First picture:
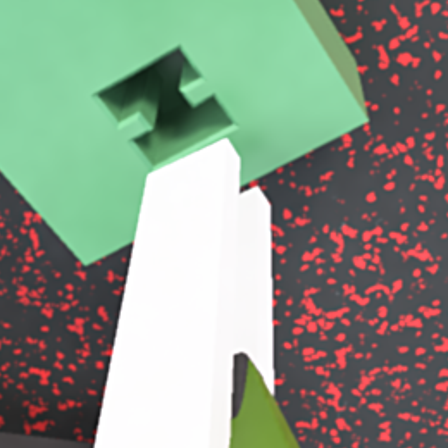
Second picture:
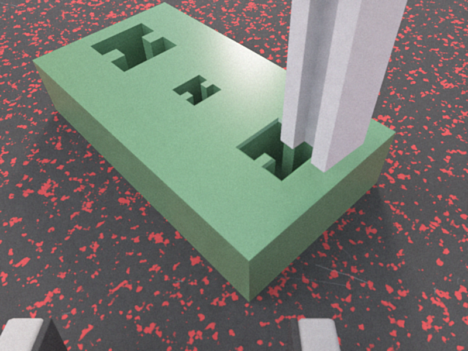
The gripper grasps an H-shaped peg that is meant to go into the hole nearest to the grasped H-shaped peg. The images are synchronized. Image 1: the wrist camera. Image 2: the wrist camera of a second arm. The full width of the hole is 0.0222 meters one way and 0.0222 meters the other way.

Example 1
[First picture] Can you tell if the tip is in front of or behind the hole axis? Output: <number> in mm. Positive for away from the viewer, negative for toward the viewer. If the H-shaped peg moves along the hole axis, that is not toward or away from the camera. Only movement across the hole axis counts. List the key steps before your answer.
The first picture: tip at (209,190), hole at (165,111)
The second picture: tip at (321,141), hole at (280,147)
Let g be the gap along the axis, d the offset away from the first picture's camera, and s the offset to the right in the first picture
s ≈ 11.9 mm
In the first picture it looks 15.2 mm out along the axis: 0.49 g + 0.87 d - 0.05 s = 15.2
In the second picture it looks 3.0 mm out along the axis: 0.7 g - 0.7 d + 0.13 s = 3.0
Solving: g = 12.9 mm, d = 10.9 mm
=> 10.9
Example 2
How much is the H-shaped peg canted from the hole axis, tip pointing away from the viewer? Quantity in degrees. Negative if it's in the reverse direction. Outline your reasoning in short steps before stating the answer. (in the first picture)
Tip at (209,190)
50 mm back along its center line: (195,352)
If it were straight, that would be at (195,352)
The difference has a component of 0.0 px toward the viewer
At about 4.34 px/mm, that's 0.0 / 4.34 = 0.0 mm
Its back end leans asin(0.0 / 50) = 0° that way
=> 0
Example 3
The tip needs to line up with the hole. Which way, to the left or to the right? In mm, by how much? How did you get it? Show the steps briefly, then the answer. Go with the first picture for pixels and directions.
Tip at (209,190), hole at (165,111)
Gap along the axis ≈ 13.0 mm
Pushed straight in, it lands at (212,159)
Its miss has a component of 52.3 px to the right
Scale that way ≈ 4.4 px/mm
Offset = 52.3 / 4.4 = 11.9 mm
=> left, 11.9 mm
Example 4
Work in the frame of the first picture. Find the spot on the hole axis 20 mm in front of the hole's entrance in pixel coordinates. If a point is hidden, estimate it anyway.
(157,158)
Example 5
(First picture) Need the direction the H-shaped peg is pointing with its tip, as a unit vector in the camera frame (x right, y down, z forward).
[0.00, -0.50, 0.86]
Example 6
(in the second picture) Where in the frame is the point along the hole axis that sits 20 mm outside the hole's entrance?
(283,106)
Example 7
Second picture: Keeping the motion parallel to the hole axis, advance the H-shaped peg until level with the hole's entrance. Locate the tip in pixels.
(316,167)
